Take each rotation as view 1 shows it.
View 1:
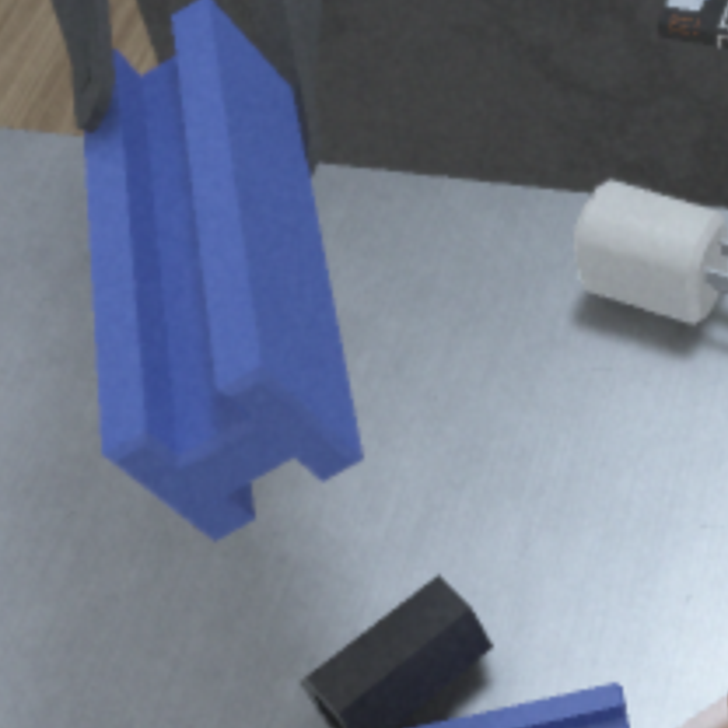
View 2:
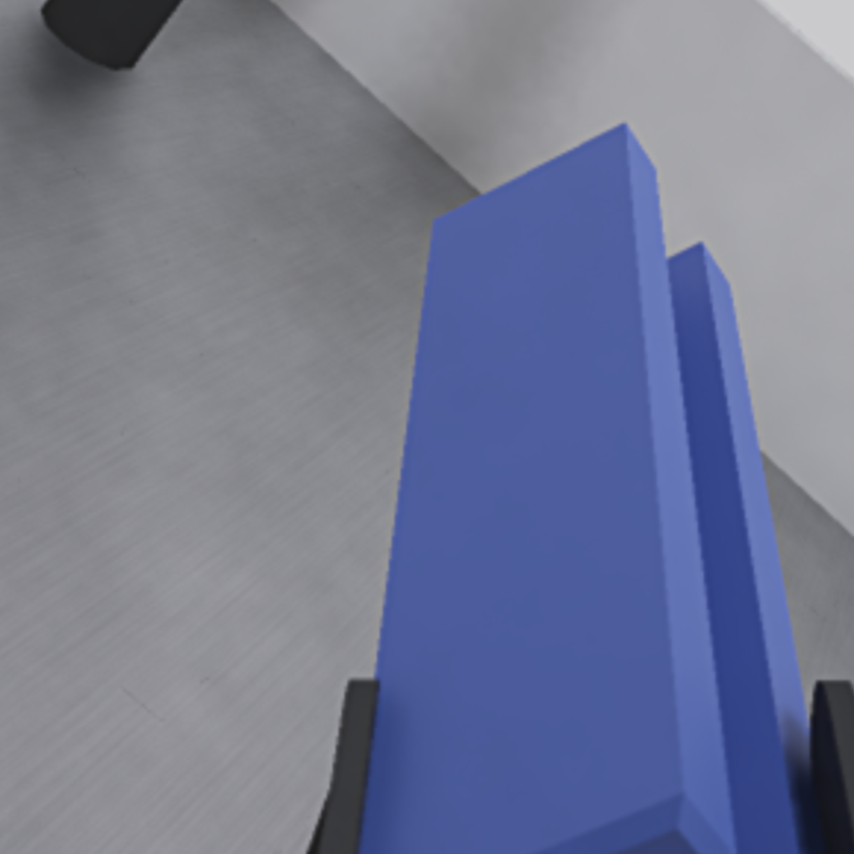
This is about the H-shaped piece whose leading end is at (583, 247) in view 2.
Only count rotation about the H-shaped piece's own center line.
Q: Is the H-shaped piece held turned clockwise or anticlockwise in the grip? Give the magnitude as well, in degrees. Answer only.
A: Clockwise, 31°

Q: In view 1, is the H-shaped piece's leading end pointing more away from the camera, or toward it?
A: Toward
